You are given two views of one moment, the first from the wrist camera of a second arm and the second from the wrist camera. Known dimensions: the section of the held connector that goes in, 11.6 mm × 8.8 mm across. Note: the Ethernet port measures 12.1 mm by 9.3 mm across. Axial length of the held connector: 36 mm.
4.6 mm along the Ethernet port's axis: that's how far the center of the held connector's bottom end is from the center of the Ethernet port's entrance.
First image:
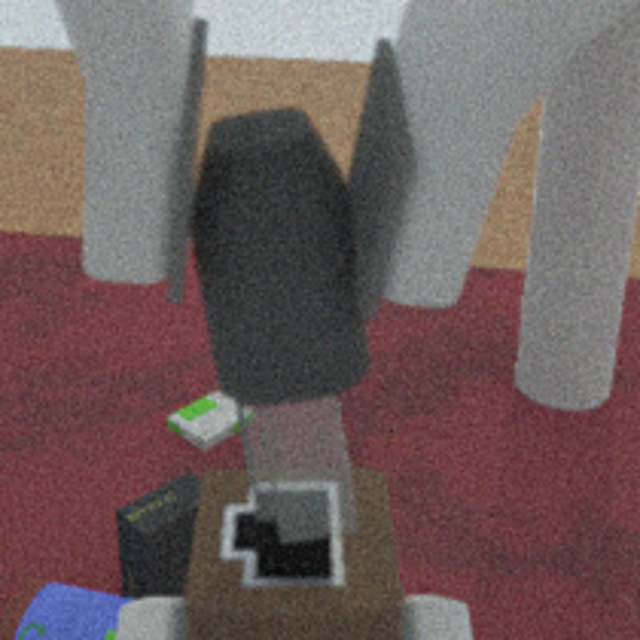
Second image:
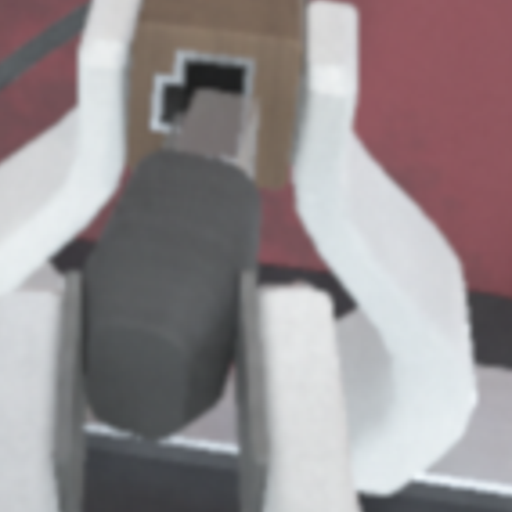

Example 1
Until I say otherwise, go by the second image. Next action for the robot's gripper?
Swing the held connector's tail end 8° right, pivoting on its tip. Move the held connector 0.2 cm left and 0.1 cm toward the camera. Then guide it straight in.
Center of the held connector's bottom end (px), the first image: (316, 496)
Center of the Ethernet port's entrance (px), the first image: (293, 531)
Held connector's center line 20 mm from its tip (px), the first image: (285, 303)
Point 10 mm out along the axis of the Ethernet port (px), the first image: (293, 442)
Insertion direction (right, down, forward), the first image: [0.00, 0.94, 0.34]
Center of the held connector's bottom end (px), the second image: (226, 140)
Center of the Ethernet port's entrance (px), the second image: (211, 108)
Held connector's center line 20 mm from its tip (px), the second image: (182, 256)
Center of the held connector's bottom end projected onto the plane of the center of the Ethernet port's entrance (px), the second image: (228, 116)
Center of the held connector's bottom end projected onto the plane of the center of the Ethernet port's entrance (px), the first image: (316, 536)
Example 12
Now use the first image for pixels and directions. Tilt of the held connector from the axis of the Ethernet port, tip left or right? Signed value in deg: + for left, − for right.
-8
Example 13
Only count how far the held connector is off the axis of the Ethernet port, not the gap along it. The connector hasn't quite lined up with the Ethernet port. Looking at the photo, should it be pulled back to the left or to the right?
It should be pulled back to the left.
